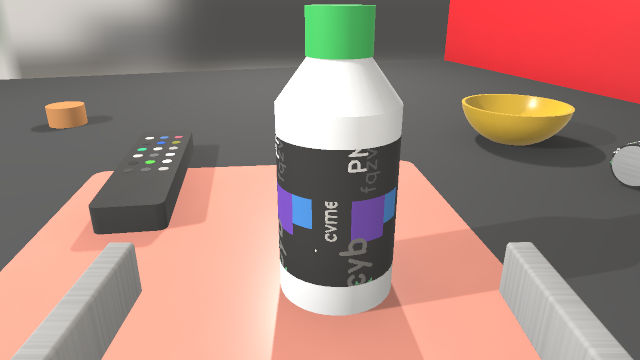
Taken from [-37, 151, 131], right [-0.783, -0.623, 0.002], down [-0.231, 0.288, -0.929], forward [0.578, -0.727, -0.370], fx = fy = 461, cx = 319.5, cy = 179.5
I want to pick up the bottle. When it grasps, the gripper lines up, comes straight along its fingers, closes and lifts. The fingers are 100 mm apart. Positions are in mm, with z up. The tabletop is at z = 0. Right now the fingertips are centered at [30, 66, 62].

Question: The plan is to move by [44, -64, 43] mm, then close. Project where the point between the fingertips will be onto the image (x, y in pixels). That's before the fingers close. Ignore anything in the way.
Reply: [334, 67]

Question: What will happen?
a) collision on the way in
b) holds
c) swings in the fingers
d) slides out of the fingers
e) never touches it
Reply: d

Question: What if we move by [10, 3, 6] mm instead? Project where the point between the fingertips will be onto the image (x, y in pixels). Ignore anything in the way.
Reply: [286, 241]

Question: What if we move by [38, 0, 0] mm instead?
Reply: [229, 228]

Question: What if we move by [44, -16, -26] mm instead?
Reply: [256, 268]
